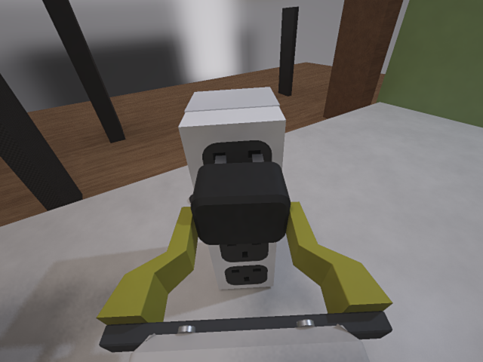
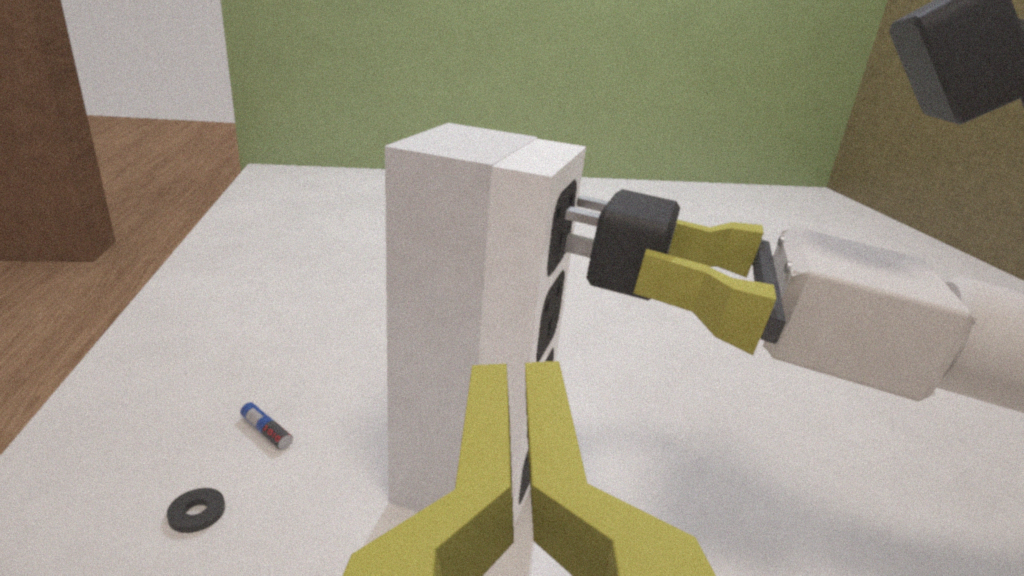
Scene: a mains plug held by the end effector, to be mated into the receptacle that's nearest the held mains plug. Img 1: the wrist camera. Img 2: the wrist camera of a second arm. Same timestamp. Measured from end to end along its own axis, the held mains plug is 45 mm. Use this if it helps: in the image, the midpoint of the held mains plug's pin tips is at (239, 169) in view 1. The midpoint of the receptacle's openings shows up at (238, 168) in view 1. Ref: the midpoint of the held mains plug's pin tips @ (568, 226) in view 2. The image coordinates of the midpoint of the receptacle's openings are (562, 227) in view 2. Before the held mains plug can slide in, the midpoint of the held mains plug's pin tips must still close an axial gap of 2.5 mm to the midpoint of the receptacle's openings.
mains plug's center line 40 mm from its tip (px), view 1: (241, 217)
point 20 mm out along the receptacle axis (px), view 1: (238, 187)
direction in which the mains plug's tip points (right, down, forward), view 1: [-0.03, -0.64, 0.77]
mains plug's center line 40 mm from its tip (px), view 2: (657, 247)
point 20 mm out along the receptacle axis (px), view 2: (606, 235)
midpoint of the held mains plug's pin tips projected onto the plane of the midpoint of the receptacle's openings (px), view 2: (563, 225)
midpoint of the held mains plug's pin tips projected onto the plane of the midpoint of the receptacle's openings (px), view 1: (239, 167)
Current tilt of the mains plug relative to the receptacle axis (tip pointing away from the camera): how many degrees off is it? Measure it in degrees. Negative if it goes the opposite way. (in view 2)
0
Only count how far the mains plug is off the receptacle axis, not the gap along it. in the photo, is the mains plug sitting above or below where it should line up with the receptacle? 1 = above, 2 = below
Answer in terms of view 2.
1
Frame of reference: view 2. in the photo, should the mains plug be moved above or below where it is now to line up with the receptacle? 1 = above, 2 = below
2
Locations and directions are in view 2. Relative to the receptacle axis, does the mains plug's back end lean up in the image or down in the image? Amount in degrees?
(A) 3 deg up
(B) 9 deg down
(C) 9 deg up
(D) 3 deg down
D
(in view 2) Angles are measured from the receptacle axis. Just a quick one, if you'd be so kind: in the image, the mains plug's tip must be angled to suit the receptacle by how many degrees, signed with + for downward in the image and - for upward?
+3°
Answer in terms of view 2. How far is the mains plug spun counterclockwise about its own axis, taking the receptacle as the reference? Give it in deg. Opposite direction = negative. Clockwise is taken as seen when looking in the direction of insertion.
-1
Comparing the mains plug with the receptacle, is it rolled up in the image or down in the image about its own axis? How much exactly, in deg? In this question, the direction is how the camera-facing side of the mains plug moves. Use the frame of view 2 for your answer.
up, 1 deg
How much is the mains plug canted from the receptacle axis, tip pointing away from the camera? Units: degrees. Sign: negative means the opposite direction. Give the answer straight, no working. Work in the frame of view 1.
-3
